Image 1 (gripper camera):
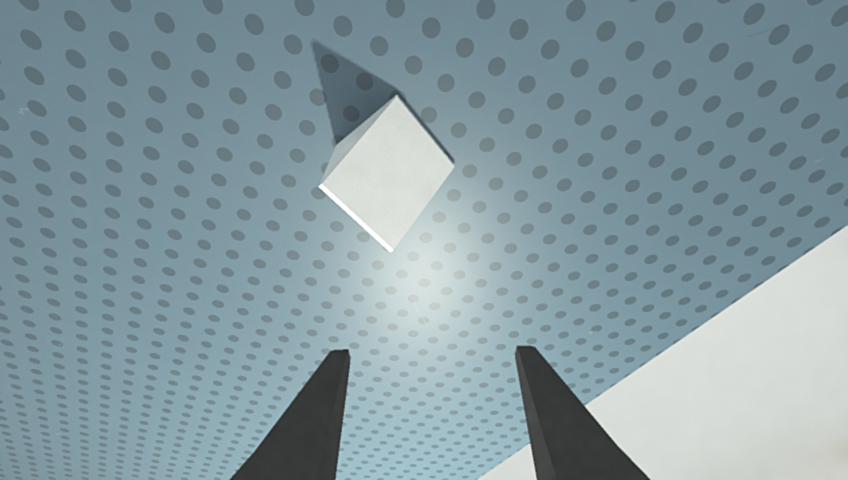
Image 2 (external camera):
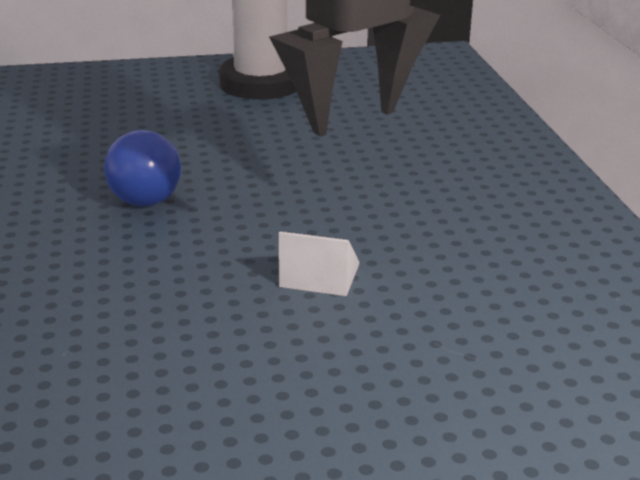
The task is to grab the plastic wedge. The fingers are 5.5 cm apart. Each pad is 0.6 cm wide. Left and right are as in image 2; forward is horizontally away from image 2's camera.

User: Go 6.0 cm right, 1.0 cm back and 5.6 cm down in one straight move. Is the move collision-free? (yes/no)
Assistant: yes
